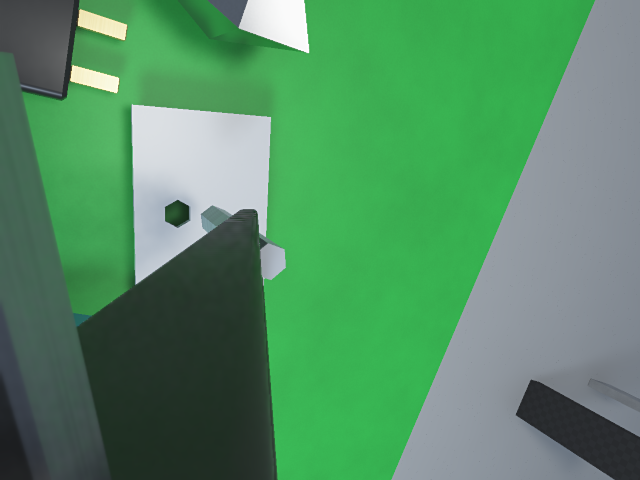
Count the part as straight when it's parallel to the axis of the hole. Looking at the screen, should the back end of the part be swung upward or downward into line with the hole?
upward
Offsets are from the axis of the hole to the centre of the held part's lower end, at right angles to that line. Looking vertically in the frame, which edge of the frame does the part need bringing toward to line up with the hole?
The bottom edge
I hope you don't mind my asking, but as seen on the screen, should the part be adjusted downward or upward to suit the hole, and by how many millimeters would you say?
Downward, 3 mm
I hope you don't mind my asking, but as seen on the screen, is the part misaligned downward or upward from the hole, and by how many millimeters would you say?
Upward, 3 mm
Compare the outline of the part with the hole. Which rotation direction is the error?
Counterclockwise
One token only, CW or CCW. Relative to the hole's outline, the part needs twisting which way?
CW
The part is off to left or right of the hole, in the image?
Right
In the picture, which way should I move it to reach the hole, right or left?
left
